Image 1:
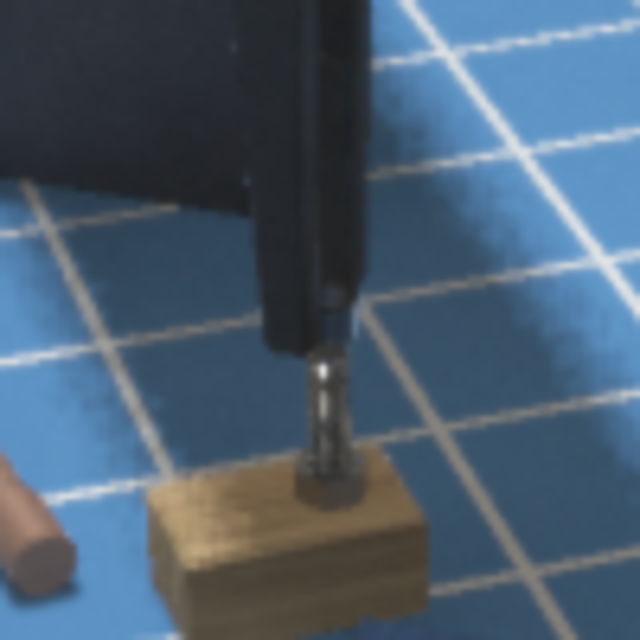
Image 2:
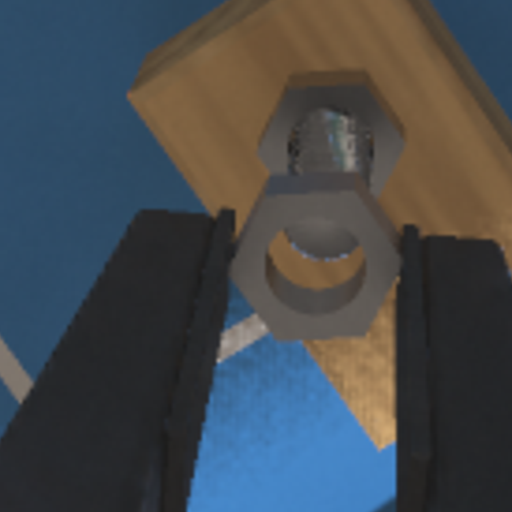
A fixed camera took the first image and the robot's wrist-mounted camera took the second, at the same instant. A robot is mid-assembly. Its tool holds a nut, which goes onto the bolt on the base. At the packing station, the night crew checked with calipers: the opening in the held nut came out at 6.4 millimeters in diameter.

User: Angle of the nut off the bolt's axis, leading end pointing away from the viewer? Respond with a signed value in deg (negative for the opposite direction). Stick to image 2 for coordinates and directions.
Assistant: 0

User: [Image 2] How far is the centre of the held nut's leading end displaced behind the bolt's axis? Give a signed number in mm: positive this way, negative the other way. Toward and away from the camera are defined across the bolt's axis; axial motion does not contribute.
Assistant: 0.6
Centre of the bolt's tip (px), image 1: [327, 351]
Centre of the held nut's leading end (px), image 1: [323, 328]
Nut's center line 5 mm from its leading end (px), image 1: [322, 296]
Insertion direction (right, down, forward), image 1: [0.02, 0.89, 0.46]
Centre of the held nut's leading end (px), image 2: [317, 242]
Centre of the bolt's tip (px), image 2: [325, 220]
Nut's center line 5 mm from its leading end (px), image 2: [315, 266]
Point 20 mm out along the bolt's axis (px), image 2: [316, 322]
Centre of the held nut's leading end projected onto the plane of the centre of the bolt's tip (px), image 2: [318, 227]
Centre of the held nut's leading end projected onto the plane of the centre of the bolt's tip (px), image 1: [324, 349]
